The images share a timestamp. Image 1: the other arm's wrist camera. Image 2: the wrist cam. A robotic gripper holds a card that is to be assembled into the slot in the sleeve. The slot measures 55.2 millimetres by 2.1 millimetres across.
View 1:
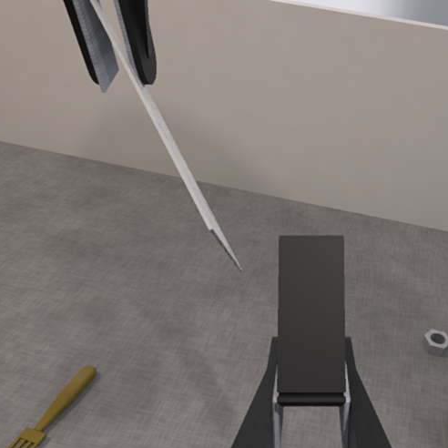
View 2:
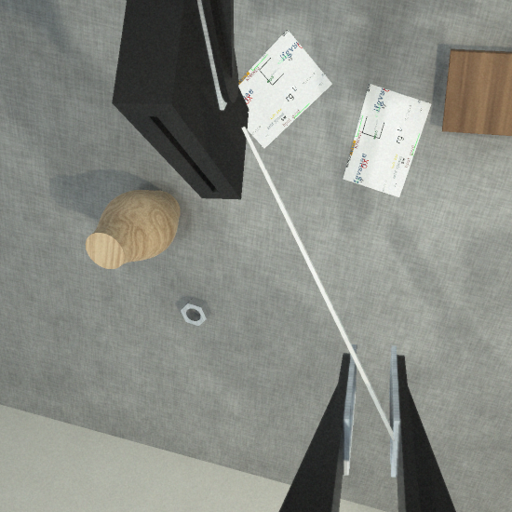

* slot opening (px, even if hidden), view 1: (311, 266)
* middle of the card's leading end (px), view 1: (229, 254)
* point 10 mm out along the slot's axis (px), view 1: (311, 233)
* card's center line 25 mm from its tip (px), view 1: (192, 184)
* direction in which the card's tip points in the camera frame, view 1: [0.47, 0.86, -0.16]
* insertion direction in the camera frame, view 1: [0.00, 0.98, -0.19]
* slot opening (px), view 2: (189, 161)
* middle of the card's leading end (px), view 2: (264, 169)
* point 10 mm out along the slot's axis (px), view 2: (186, 191)
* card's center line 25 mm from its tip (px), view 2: (298, 239)
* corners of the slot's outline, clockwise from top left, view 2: (149, 117), (157, 117), (219, 192), (213, 192)
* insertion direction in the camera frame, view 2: [0.04, -0.98, 0.19]
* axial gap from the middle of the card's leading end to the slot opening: 3.0 mm
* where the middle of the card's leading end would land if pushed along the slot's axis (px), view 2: (265, 160)
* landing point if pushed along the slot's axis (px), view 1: (228, 264)
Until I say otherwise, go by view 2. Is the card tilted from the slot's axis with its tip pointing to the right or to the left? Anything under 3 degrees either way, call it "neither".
left
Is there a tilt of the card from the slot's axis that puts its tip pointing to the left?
yes
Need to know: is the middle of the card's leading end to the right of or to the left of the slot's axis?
right
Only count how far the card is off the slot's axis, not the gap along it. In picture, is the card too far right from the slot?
Yes
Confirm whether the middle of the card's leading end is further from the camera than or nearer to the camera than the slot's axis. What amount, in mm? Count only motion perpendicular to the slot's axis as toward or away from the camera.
9.3 mm nearer
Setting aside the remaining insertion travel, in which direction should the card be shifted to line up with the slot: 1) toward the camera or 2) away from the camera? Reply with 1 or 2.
2
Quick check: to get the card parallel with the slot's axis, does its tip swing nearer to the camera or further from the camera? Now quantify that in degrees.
10 degrees nearer
